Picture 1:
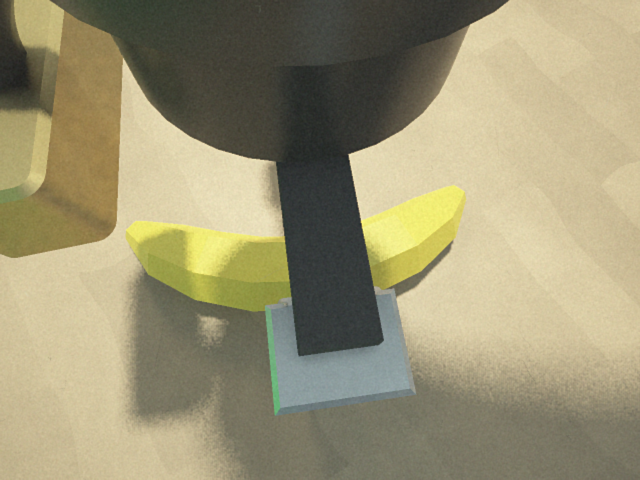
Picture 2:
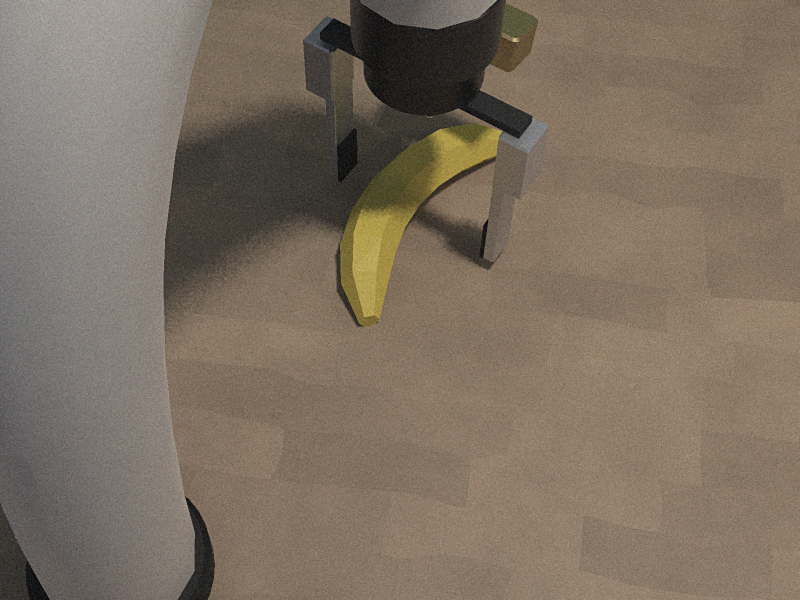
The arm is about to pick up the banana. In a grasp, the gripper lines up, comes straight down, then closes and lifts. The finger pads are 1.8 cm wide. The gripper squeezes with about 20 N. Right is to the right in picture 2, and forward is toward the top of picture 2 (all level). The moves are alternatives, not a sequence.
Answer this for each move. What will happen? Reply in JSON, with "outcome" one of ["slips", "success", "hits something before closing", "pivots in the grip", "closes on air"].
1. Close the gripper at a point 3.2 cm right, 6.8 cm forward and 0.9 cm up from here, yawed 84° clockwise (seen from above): {"outcome": "hits something before closing"}
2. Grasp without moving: {"outcome": "success"}
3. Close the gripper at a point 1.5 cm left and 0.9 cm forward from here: {"outcome": "success"}
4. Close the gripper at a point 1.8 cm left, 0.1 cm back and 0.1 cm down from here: {"outcome": "success"}
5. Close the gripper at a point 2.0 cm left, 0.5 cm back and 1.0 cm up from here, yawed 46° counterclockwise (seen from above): {"outcome": "slips"}
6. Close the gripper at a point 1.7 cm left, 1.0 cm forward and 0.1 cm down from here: {"outcome": "success"}
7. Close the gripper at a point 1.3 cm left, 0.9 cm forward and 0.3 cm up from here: {"outcome": "success"}
